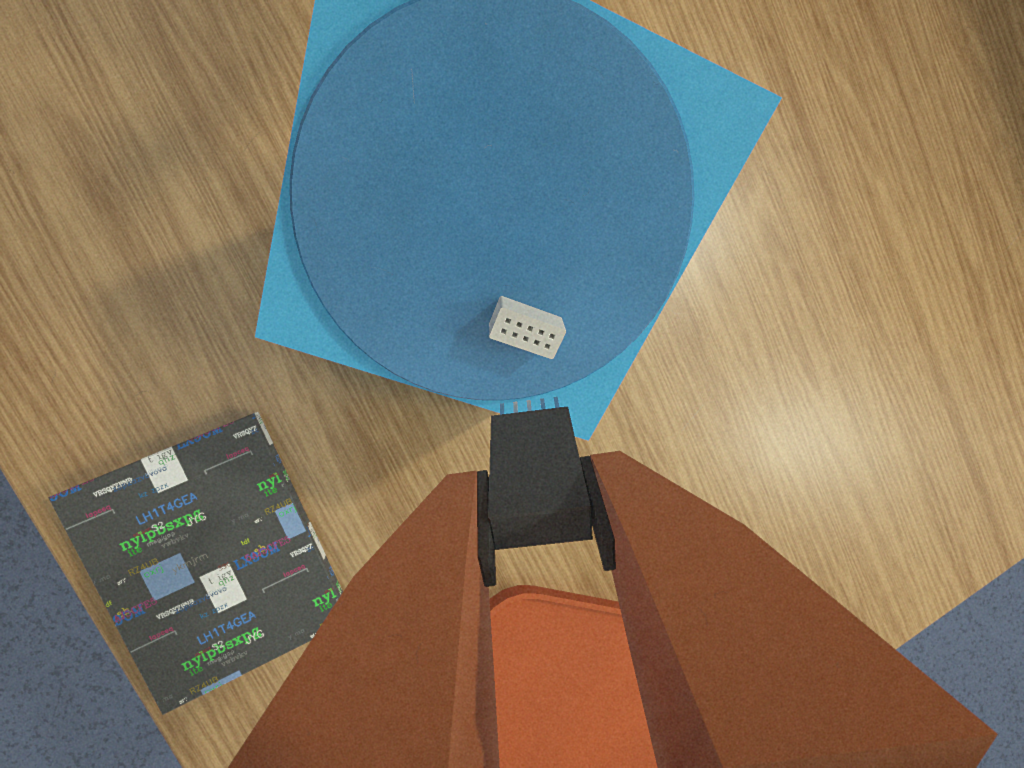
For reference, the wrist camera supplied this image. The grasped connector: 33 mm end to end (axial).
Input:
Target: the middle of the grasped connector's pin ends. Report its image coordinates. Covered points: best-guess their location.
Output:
[529, 407]
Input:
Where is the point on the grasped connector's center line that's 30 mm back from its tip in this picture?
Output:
[540, 516]
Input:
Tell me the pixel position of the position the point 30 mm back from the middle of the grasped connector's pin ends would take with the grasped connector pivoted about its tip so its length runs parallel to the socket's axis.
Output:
[545, 520]
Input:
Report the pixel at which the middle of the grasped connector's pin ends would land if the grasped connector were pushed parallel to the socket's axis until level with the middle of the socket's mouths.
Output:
[523, 362]
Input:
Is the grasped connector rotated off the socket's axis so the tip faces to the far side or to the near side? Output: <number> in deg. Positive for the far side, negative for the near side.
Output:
+1.7
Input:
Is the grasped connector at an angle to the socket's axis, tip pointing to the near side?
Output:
No
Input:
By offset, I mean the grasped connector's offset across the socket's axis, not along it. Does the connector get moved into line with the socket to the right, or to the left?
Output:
right
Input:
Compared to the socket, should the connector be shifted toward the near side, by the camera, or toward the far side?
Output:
Toward the near side, 6.6 mm.
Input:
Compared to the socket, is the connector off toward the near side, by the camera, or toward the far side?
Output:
Toward the far side, 6.6 mm.
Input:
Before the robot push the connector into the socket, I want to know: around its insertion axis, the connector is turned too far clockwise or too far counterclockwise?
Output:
Too far counterclockwise
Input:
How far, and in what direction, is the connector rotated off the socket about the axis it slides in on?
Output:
29.1 degrees counterclockwise
